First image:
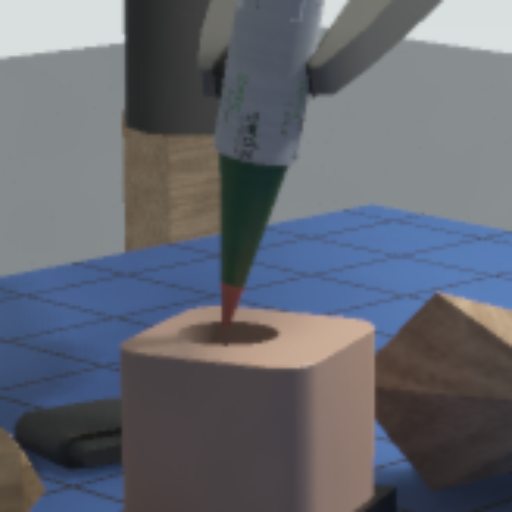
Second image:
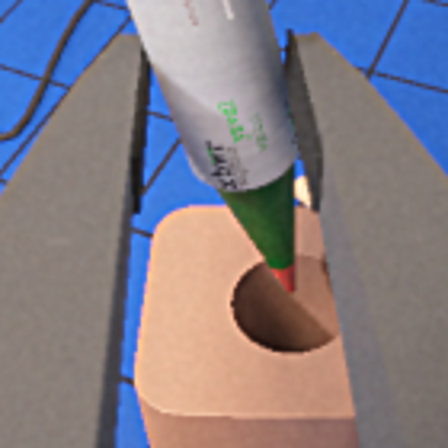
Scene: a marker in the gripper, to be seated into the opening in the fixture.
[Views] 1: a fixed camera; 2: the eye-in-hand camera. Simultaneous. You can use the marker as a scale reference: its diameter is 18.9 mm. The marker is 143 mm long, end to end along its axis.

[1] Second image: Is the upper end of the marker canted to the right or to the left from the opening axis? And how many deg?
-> 11° left

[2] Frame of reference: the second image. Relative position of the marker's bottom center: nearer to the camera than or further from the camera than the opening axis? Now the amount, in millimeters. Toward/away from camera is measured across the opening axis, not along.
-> 1.6 mm further
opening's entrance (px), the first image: (228, 333)
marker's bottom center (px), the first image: (225, 325)
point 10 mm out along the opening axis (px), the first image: (227, 290)
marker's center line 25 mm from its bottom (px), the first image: (243, 220)
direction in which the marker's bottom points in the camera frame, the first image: [-0.20, 0.92, 0.34]
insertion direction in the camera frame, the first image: [-0.02, 0.95, 0.30]
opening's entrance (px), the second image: (292, 302)
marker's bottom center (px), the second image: (291, 288)
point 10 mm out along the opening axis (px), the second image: (292, 271)
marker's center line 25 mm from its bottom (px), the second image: (265, 207)
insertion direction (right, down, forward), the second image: [0.07, 0.77, 0.63]
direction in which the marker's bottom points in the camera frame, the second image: [0.25, 0.75, 0.61]
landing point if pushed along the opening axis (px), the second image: (291, 295)
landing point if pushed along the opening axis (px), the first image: (225, 335)

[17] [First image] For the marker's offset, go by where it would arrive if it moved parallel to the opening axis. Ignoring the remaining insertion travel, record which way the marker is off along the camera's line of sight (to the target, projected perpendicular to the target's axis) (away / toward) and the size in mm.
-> Toward, 1.5 mm

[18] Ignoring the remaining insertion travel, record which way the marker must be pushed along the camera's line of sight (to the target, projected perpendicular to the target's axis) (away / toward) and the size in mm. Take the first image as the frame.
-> Away, 1.5 mm
